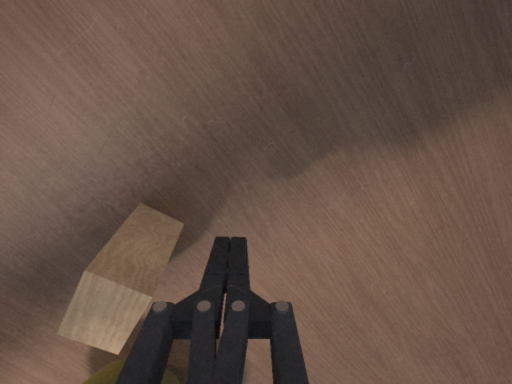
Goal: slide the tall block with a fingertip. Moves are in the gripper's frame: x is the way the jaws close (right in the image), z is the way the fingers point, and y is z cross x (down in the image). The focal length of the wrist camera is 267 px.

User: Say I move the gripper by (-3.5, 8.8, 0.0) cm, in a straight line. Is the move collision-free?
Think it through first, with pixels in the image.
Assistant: Path of the gripper's tip: (230, 246) to (180, 358)
Height above the table: 4.7 cm to 4.7 cm
Nothing is in the way.
Answer: Yes.
